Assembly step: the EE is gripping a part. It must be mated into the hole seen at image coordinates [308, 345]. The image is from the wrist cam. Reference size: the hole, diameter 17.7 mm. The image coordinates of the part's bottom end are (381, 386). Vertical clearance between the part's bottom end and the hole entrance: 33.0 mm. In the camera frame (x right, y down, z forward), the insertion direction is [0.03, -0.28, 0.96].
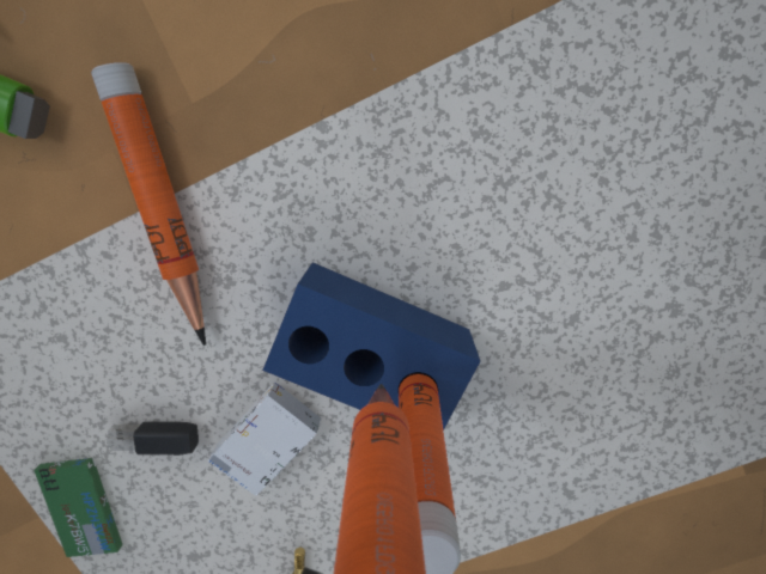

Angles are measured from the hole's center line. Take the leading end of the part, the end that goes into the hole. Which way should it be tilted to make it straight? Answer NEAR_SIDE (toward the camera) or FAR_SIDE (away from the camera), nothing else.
NEAR_SIDE
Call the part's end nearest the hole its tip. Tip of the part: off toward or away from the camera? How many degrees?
Away, 7°
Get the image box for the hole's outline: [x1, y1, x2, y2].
[288, 325, 329, 364]
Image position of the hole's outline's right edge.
(328, 350)
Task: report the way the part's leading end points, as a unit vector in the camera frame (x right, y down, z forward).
[0.00, -0.16, 0.99]
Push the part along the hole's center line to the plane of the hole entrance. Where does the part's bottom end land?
(383, 350)
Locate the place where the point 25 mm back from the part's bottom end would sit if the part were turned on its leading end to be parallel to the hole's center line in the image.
(378, 421)
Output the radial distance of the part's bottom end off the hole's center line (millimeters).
32.3
